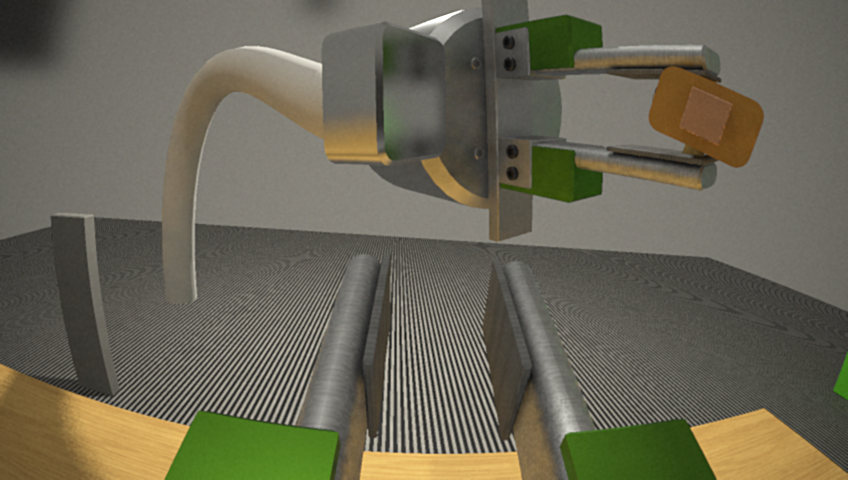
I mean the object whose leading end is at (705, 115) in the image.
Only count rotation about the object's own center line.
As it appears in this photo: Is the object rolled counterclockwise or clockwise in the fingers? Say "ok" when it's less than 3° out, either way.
Clockwise

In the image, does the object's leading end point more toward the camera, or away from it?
Toward

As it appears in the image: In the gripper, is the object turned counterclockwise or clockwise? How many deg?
18° clockwise

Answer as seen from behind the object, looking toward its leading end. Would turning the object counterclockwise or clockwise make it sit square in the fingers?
Clockwise
